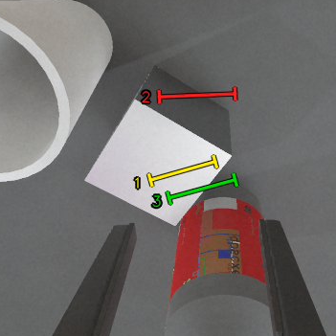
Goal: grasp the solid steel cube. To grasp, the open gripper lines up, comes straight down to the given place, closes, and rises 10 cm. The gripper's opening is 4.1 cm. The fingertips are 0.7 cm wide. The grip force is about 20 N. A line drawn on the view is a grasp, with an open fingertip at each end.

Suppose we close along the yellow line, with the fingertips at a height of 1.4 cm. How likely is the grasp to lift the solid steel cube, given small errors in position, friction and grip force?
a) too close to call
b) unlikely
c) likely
b
